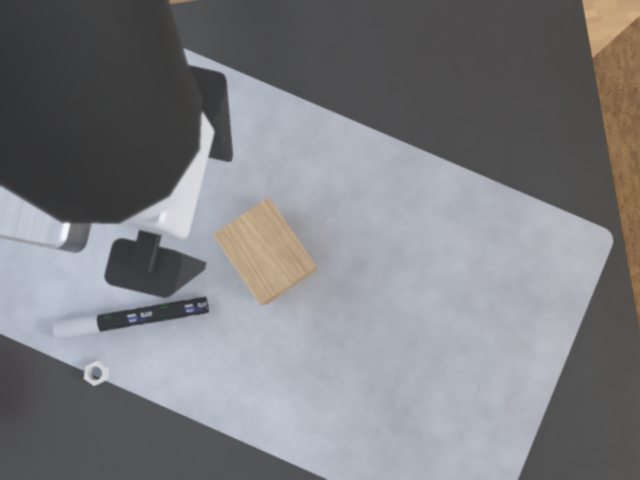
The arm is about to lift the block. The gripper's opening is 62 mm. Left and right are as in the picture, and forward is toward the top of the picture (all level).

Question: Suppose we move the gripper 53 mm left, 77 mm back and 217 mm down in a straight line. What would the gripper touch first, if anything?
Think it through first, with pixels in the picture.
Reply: Path of the gripper's tip: [205, 209] to [182, 325]
Height above the table: 246 mm to 29 mm
Nothing is in the way.
Answer: Nothing
